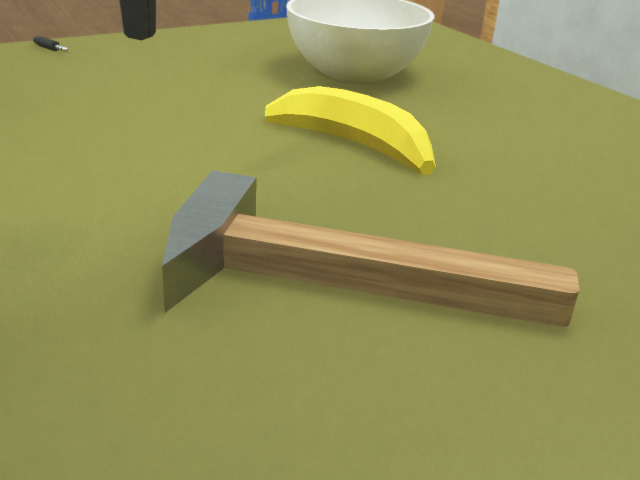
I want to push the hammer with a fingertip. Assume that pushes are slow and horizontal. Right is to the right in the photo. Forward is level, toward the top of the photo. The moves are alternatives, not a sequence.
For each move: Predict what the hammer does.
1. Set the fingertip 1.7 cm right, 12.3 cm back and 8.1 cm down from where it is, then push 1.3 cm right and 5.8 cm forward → It slides, and turns clockwise by about 5° (seen from above).
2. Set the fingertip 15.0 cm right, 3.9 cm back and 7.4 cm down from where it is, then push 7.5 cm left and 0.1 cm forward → It slides, and turns clockwise by about 10° (seen from above).
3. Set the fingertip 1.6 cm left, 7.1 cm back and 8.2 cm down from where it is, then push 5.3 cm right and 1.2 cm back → It slides, and turns counterclockwise by about 20° (seen from above).
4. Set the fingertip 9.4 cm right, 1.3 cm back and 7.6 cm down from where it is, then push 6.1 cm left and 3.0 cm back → It slides, and turns clockwise by about 15° (seen from above).
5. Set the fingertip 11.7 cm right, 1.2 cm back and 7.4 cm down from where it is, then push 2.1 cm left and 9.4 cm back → It slides, and turns clockwise by about 45° (seen from above).
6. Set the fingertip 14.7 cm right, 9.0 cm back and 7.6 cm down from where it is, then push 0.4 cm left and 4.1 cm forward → It slides, and turns counterclockwise by about 15° (seen from above).
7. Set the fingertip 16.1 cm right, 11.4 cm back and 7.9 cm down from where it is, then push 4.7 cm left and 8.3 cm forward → It slides, and turns counterclockwise by about 30° (seen from above).
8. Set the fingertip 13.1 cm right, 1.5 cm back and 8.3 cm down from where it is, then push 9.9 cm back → It slides, and turns clockwise by about 35° (seen from above).
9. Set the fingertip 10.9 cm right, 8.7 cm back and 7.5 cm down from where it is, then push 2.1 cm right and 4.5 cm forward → It slides, and turns counterclockwise by about 20° (seen from above).
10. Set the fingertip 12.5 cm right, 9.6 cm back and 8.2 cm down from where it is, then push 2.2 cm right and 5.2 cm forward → It slides, and turns counterclockwise by about 20° (seen from above).
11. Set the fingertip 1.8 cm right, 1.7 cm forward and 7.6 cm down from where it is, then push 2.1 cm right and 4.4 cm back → It slides, and turns clockwise by about 15° (seen from above).
